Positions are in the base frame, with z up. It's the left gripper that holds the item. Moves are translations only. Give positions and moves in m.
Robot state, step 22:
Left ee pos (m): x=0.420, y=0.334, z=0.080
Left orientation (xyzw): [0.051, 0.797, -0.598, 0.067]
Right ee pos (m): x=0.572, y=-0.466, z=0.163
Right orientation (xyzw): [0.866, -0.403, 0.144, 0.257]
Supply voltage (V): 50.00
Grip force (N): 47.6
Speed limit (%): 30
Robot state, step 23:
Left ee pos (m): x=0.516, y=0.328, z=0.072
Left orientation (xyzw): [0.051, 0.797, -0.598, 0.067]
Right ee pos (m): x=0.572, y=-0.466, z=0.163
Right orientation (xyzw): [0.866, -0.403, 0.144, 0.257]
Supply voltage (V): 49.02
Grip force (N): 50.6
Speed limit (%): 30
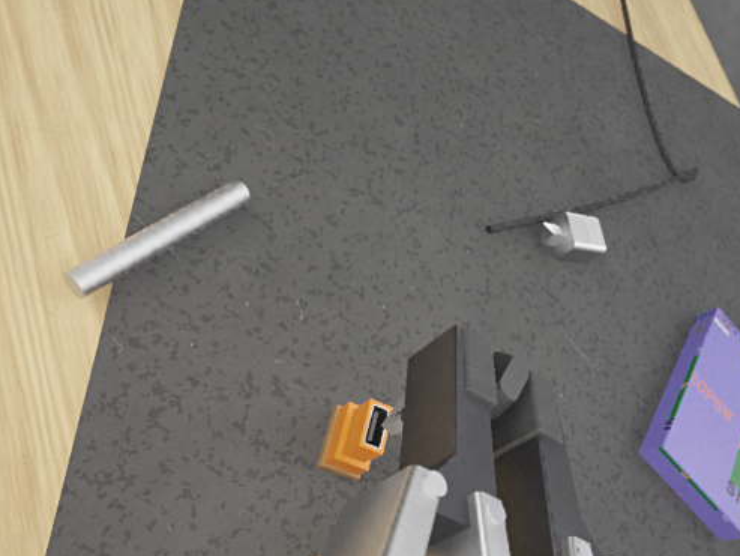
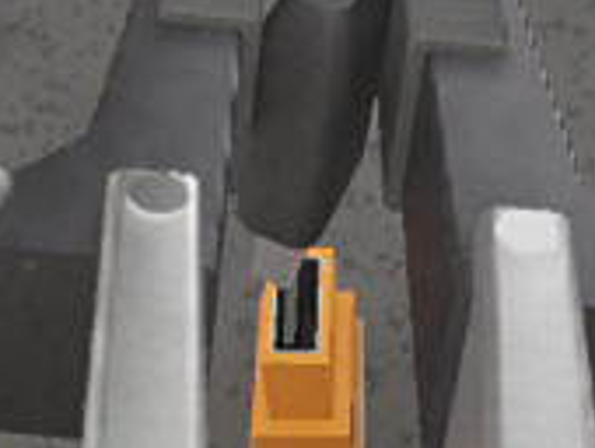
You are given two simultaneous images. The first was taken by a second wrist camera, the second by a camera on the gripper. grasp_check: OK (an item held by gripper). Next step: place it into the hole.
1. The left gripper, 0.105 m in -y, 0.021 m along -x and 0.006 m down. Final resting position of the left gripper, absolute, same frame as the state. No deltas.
x=0.495, y=0.223, z=0.066
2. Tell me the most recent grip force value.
50.6 N
